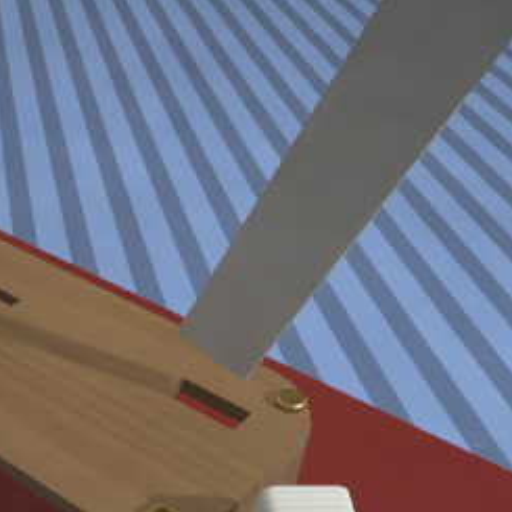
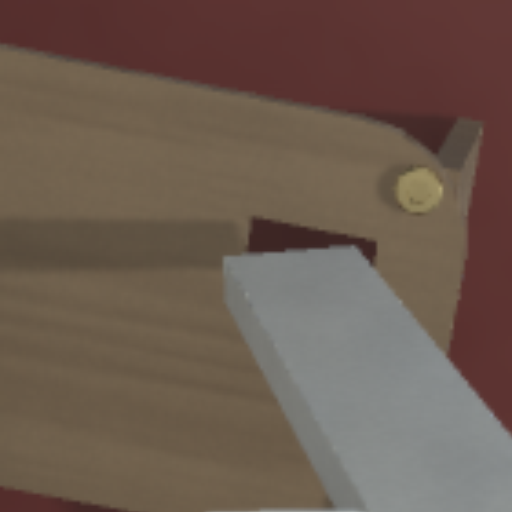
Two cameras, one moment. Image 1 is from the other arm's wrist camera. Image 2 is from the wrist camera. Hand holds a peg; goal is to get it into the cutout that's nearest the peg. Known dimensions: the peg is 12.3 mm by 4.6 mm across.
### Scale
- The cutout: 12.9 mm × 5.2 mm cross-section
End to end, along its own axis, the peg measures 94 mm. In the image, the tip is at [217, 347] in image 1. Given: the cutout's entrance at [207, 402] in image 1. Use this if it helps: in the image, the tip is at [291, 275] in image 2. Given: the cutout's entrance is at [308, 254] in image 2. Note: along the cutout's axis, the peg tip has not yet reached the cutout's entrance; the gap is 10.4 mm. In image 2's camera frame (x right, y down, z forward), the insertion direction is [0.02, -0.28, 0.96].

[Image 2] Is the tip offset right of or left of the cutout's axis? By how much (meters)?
0.000 m

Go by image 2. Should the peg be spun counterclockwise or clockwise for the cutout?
Clockwise

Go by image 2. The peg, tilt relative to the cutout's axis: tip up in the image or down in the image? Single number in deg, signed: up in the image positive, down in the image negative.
5

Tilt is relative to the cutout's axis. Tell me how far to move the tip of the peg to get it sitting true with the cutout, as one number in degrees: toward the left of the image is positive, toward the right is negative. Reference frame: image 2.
-20°

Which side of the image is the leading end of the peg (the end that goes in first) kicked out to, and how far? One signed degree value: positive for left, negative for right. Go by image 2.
20°

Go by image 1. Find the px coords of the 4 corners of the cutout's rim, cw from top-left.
[162, 392], [182, 377], [252, 413], [233, 430]

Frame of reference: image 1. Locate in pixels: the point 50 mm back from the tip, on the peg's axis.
[425, 48]

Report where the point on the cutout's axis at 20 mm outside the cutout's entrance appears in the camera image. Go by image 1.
[225, 292]

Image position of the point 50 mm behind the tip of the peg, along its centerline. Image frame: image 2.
[435, 489]

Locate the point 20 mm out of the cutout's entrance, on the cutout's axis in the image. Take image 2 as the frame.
[272, 301]

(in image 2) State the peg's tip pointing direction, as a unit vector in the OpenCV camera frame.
[-0.33, -0.35, 0.88]

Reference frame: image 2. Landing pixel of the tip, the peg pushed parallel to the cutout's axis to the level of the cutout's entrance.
[309, 251]

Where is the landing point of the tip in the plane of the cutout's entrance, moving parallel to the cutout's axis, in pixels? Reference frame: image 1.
[207, 402]

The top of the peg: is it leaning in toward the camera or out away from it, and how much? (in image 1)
In toward the camera, 11 degrees
